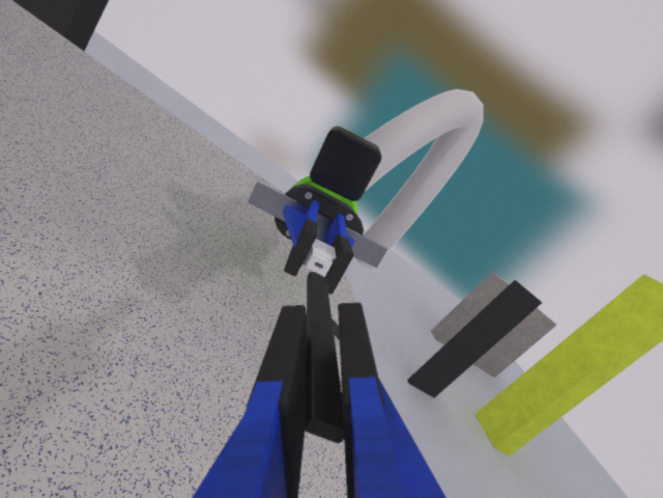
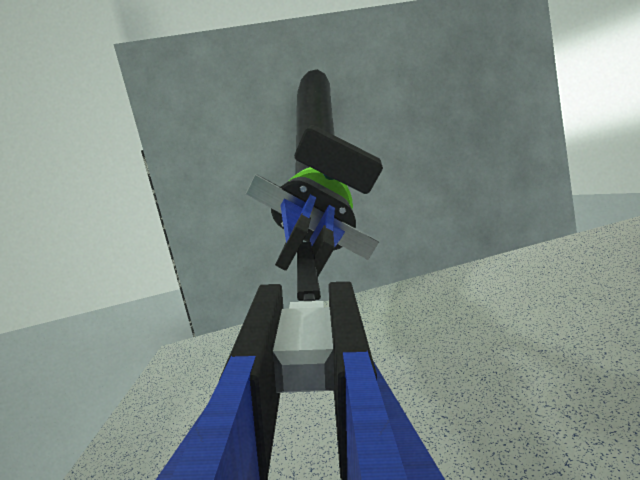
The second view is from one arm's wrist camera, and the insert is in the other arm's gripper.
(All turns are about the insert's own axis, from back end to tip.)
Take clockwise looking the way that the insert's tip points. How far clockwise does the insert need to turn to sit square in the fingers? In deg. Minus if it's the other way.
-31
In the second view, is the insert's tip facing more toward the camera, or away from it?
toward
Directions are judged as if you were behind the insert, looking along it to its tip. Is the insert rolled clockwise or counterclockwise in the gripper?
clockwise
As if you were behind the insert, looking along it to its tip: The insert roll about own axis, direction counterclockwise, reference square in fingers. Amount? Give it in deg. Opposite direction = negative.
-31
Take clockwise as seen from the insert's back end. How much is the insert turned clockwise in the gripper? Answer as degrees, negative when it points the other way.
+31
